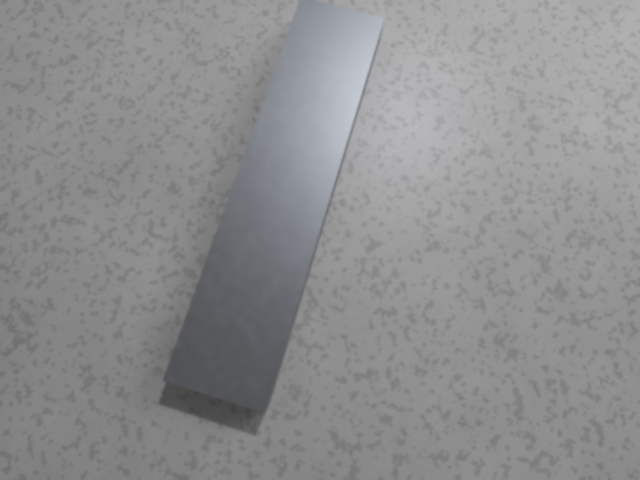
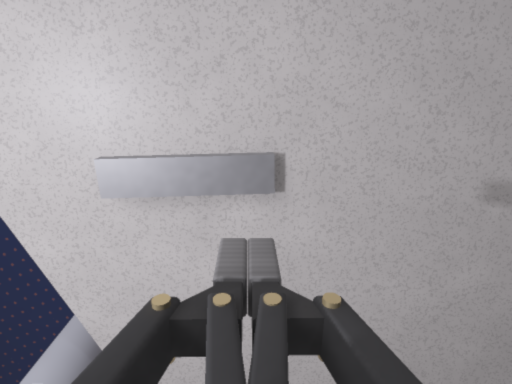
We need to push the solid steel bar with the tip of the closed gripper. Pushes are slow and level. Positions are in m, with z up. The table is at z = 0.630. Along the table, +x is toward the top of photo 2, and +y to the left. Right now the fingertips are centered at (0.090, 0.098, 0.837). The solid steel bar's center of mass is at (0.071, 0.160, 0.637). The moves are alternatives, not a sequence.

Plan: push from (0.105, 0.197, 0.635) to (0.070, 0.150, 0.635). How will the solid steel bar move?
It slides along with almost no turn.

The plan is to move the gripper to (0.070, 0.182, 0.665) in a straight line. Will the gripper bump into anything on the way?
No.

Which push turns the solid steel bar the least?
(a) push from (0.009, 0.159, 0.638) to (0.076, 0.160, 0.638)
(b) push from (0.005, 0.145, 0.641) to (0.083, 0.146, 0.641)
(a)

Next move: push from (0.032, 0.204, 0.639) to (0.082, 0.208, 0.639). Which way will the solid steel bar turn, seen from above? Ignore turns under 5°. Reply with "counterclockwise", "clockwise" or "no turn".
clockwise

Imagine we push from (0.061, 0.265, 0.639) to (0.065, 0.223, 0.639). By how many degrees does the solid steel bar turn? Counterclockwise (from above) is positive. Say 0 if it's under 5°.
0

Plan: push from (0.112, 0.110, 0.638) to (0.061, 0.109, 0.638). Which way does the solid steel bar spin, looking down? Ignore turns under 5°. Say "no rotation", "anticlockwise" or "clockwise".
clockwise

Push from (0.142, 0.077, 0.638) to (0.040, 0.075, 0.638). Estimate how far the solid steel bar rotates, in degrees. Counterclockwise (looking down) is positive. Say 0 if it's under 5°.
-28

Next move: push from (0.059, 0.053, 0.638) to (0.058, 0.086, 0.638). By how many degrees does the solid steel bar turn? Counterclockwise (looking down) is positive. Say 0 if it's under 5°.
0

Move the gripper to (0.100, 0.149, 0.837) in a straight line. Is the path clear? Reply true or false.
true

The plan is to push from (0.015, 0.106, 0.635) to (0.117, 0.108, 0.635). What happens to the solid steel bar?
It slides, and turns counterclockwise by about 40° (seen from above).

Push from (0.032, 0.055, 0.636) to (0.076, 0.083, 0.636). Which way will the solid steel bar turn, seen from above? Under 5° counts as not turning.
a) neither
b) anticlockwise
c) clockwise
b

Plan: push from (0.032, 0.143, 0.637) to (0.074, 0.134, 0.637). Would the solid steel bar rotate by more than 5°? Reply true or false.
true
